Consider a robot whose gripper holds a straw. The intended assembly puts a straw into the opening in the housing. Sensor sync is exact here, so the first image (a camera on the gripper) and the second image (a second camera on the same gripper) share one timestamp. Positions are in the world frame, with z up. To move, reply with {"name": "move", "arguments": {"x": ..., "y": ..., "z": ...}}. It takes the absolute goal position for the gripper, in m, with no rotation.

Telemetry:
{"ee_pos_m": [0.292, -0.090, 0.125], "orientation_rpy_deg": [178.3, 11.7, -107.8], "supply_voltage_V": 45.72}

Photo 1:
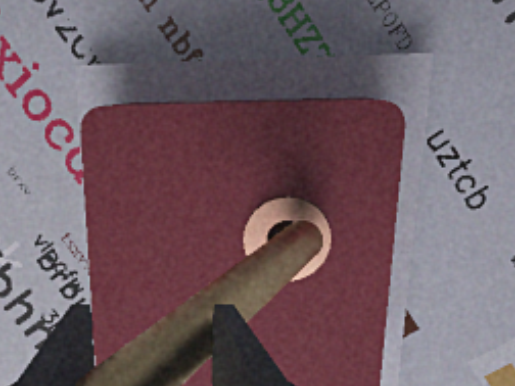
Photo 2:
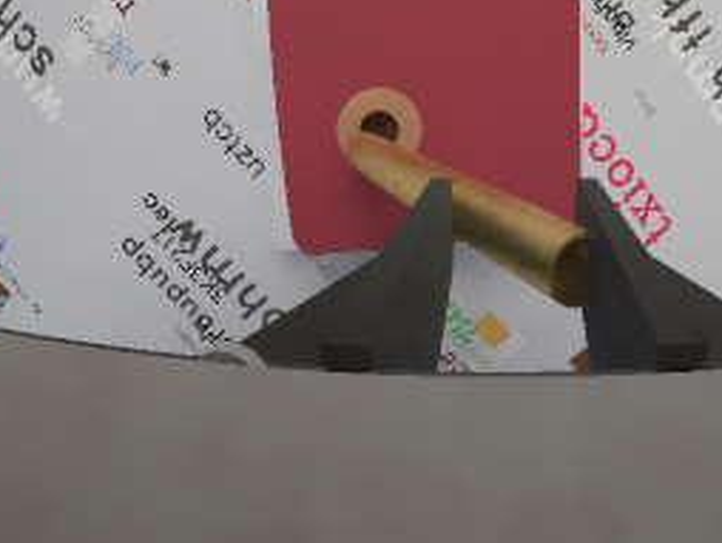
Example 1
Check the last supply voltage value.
45.72 V
